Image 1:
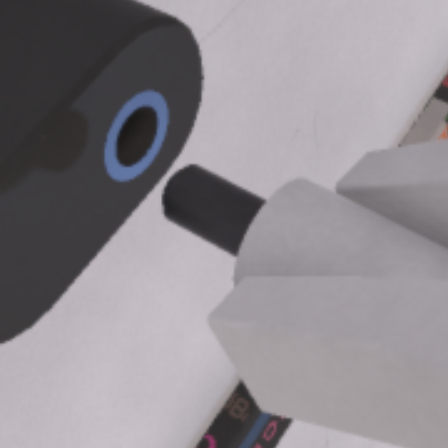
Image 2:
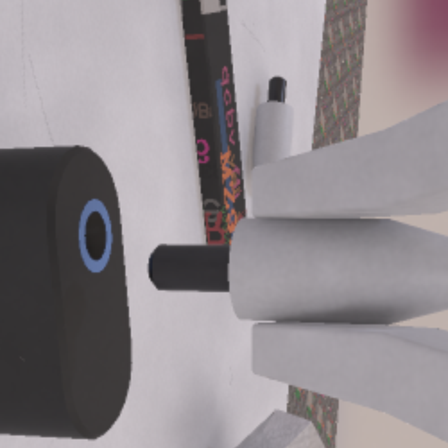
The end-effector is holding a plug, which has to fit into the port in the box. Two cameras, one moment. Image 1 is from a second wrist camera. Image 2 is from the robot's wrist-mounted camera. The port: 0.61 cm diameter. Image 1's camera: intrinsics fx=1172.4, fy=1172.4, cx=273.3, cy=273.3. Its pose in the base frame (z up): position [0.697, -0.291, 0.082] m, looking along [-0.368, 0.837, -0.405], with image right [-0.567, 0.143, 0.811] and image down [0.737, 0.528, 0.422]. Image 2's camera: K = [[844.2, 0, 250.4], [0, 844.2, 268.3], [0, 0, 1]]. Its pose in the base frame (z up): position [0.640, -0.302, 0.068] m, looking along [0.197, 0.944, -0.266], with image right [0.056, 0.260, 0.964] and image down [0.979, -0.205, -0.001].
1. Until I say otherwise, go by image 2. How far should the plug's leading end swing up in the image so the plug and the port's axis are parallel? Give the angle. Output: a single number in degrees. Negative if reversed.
-1.2

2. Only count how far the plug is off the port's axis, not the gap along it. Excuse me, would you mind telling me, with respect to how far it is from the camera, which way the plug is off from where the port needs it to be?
Too near the camera

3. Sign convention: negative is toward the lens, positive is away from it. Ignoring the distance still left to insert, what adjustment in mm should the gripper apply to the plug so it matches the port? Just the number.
0.7

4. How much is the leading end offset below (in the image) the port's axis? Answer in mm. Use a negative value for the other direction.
3.8

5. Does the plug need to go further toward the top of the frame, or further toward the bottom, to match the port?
Further toward the top
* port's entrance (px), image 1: (136, 136)
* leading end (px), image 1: (176, 188)
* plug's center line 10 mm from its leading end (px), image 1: (267, 237)
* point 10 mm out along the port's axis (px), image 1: (222, 178)
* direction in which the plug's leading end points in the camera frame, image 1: [-0.80, -0.44, 0.41]
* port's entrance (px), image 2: (95, 236)
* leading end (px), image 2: (154, 267)
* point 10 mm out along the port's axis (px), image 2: (172, 235)
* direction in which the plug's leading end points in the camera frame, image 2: [-0.96, -0.02, 0.26]
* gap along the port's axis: 7.8 mm
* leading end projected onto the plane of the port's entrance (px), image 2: (93, 267)
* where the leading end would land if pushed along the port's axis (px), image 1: (108, 154)
